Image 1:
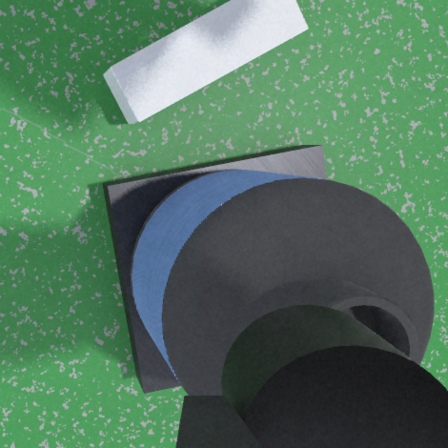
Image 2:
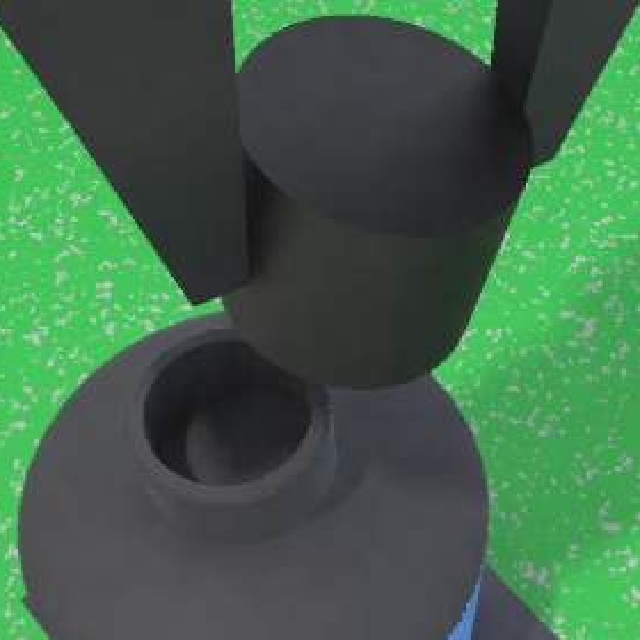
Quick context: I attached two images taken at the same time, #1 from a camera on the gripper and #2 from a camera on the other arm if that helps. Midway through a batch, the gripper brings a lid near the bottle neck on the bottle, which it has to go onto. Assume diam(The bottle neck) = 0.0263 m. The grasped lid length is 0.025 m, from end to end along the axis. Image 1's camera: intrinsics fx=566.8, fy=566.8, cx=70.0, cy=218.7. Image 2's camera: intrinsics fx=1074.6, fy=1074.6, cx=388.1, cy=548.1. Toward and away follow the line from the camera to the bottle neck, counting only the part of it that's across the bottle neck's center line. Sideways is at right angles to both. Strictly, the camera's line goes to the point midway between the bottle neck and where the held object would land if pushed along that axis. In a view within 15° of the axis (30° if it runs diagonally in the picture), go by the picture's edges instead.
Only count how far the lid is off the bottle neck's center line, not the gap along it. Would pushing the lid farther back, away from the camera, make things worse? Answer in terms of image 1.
No
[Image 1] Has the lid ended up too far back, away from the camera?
No
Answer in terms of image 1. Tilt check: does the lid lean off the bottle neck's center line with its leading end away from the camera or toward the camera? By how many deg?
Away, 11°
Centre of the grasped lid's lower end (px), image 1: (306, 385)
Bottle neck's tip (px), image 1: (360, 355)
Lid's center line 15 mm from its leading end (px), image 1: (330, 421)
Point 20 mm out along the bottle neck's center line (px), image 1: (425, 397)
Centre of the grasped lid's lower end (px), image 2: (345, 285)
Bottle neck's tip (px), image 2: (227, 410)
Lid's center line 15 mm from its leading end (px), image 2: (368, 192)
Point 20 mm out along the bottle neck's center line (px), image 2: (200, 316)
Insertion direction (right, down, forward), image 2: [0.01, 0.40, 0.92]
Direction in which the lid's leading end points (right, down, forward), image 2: [-0.20, 0.45, 0.87]
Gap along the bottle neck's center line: 13.1 mm
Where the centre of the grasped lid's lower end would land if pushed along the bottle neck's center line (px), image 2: (350, 348)
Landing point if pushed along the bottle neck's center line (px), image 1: (275, 358)
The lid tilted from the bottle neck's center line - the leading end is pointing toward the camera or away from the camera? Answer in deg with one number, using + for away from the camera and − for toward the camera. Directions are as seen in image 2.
-1
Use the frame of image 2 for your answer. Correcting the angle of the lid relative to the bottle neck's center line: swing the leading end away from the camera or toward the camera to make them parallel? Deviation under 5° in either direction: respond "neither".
neither
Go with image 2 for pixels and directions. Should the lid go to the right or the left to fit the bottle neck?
It should go to the left.
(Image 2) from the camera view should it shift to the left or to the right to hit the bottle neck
to the left
